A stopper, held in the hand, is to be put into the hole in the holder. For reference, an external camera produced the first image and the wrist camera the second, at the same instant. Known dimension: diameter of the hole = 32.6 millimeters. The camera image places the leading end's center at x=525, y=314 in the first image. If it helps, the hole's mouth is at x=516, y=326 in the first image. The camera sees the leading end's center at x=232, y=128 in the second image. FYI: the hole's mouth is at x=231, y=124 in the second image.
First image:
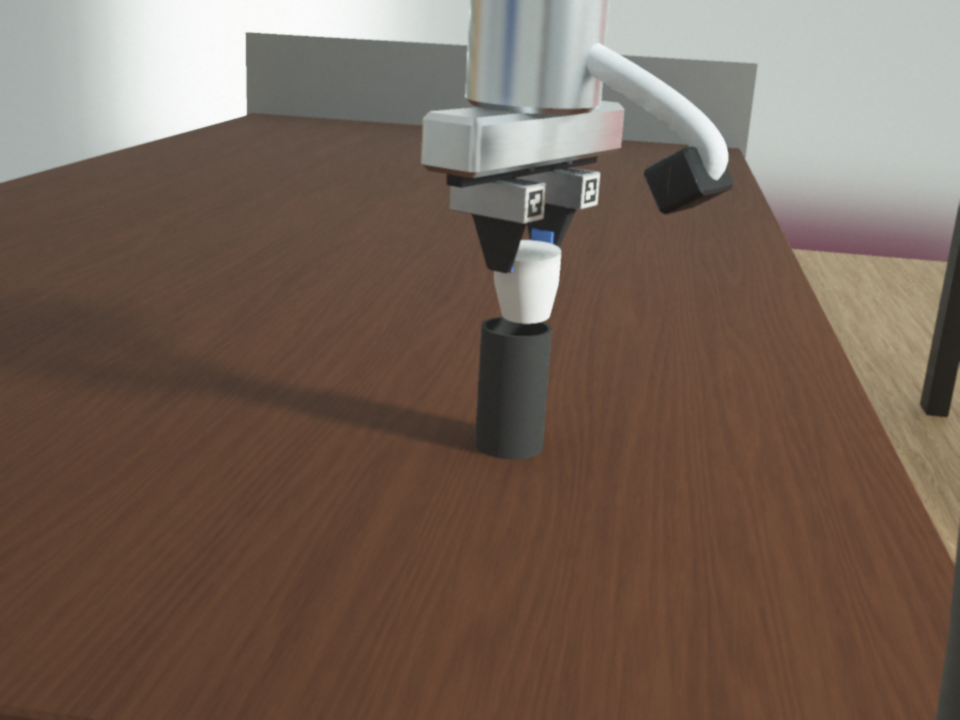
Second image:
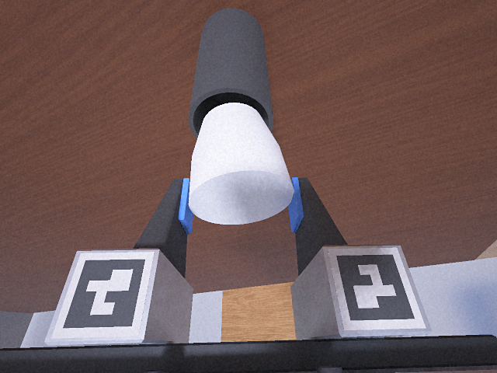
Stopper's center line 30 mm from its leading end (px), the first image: x=526, y=258
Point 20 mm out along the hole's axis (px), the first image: x=519, y=288
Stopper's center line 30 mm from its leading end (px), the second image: x=241, y=191
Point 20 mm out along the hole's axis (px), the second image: x=230, y=161
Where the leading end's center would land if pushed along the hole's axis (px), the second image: x=233, y=114
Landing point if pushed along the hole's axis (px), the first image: x=524, y=329
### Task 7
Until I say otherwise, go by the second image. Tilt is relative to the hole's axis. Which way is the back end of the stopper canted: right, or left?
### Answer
It's canted right.
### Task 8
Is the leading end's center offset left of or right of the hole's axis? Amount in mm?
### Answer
Right, 0.6 mm
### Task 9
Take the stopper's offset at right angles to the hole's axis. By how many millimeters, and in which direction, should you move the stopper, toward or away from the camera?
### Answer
5.6 mm away from the camera
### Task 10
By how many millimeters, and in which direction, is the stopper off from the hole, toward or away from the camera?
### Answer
5.6 mm toward the camera
